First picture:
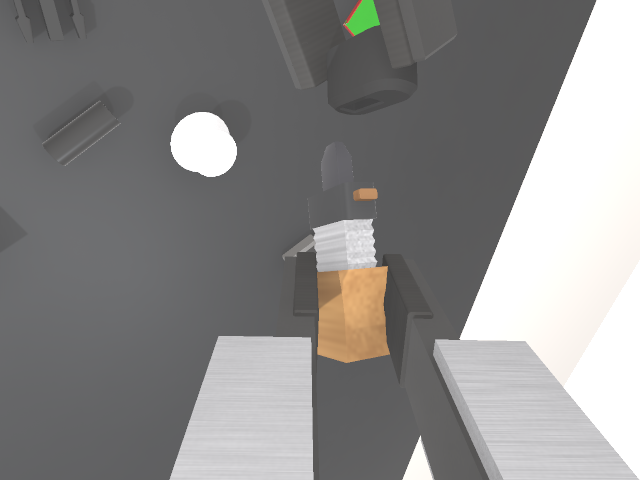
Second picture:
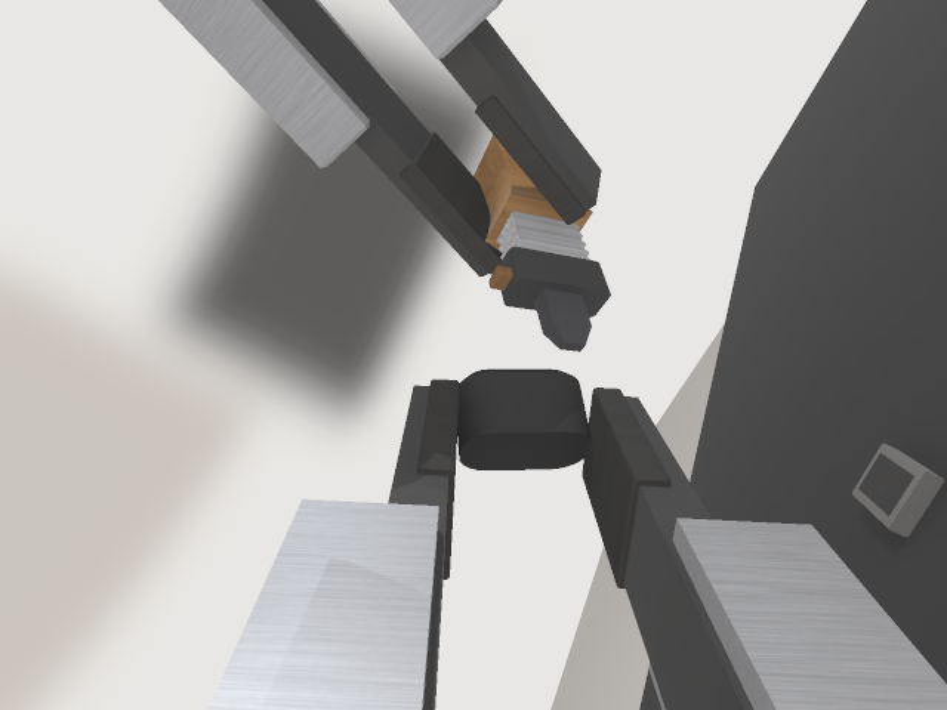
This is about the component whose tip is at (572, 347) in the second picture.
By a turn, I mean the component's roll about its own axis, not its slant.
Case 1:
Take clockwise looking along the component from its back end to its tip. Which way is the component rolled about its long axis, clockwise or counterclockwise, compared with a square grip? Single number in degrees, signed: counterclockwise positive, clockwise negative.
-25
